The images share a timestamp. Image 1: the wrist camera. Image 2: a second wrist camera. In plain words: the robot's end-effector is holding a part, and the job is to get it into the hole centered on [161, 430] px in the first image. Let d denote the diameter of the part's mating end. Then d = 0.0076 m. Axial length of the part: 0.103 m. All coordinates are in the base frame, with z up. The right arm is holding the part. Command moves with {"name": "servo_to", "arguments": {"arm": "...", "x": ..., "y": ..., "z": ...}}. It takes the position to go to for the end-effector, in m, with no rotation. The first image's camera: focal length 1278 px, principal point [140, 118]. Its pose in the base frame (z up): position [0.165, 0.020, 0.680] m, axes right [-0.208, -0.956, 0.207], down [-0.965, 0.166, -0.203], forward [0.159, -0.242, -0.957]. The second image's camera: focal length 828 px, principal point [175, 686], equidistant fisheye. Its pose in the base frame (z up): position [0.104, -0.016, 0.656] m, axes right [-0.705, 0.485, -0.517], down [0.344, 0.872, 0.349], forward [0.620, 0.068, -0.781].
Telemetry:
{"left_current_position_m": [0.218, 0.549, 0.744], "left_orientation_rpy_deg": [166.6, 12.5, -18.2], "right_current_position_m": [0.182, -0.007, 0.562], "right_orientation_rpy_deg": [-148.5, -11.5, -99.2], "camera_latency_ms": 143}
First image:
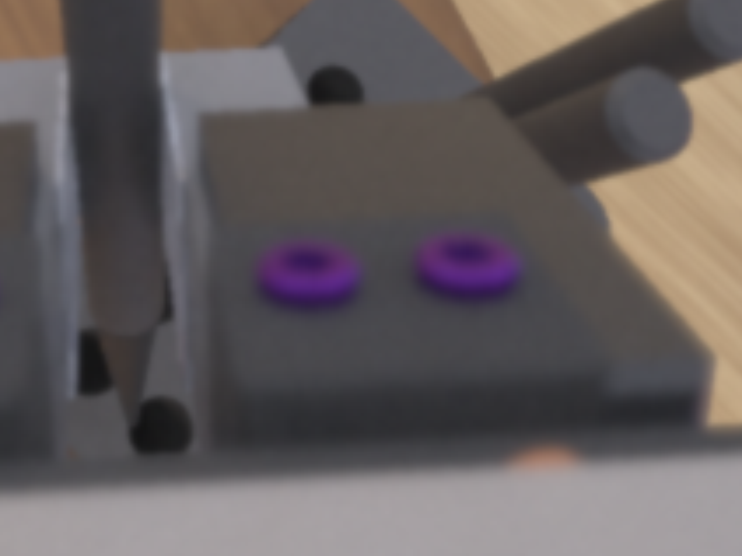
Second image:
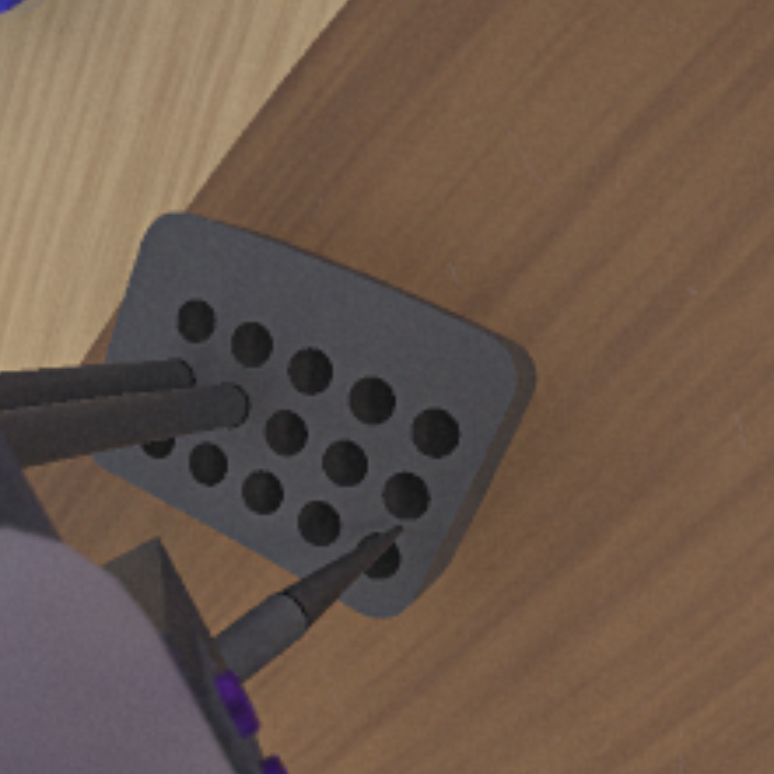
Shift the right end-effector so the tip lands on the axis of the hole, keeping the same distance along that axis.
{"name": "servo_to", "arguments": {"arm": "right", "x": 0.180, "y": -0.011, "z": 0.562}}
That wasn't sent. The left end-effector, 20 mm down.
{"name": "servo_to", "arguments": {"arm": "left", "x": 0.218, "y": 0.549, "z": 0.724}}
